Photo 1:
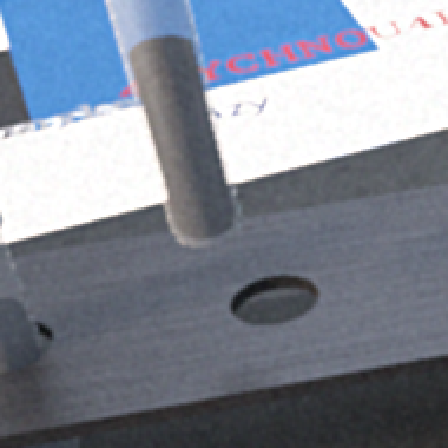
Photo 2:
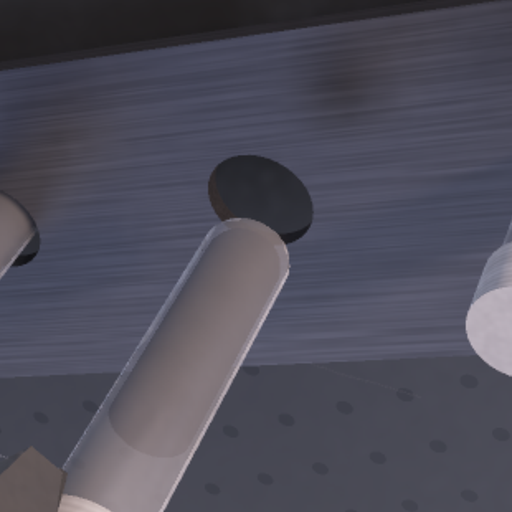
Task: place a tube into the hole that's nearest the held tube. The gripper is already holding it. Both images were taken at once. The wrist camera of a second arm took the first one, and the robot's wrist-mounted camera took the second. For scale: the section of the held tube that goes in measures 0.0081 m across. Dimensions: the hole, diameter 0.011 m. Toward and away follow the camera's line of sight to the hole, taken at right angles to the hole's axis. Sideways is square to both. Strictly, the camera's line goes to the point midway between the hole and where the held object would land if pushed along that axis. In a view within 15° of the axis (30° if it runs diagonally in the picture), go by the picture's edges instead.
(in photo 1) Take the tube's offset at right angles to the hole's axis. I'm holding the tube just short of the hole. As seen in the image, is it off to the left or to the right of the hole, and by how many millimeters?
To the left, 6 mm

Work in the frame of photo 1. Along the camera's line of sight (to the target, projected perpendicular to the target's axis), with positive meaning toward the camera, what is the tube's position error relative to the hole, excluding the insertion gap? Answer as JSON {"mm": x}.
{"mm": 3}
